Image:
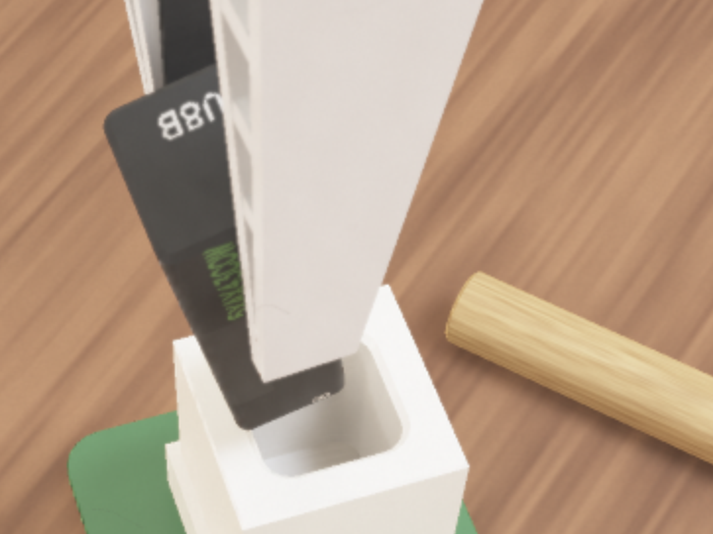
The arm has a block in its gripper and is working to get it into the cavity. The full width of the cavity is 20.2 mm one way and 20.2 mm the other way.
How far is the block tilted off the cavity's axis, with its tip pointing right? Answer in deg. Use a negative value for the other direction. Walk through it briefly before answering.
Tip at [272, 359]
50 mm back along its center line: [231, 229]
If it were straight, that would be at [277, 62]
The difference has a component of 38.9 px left
At about 9.82 px/mm, that's 38.9 / 9.82 = 4.0 mm
Its top leans asin(4.0 / 50) = 5° that way, so its tip points right
Final answer: +5

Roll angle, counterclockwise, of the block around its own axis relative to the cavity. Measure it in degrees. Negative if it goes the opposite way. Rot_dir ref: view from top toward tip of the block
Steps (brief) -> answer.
Across its tip, its midline runs from [224, 380] to [321, 338]
Matched to the cavity, that would run from [223, 377] to [322, 341]
So it's rolled about 4° counterclockwise
Final answer: +4

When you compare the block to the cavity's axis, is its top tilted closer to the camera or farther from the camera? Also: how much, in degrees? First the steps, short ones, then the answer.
If it were straight, the block would be seen about 37° from end-on
It's seen about 16° from end-on
Its top leans 37 - 16 = 21° closer to the camera, so its tip points farther from the camera
Final answer: 21° closer

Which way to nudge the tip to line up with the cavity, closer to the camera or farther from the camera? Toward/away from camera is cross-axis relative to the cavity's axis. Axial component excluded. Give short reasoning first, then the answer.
Tip at [272, 359], cavity at [318, 401]
Gap along the axis ≈ 11.8 mm
Pushed straight in, it lands at [272, 411]
Its miss has a component of 12.2 px closer to the camera
Scale that way ≈ 6.04 px/mm
Offset = 12.2 / 6.04 = 2.0 mm
Final answer: farther

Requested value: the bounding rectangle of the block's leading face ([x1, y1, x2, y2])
[204, 290, 341, 428]

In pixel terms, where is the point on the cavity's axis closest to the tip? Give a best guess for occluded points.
[321, 348]
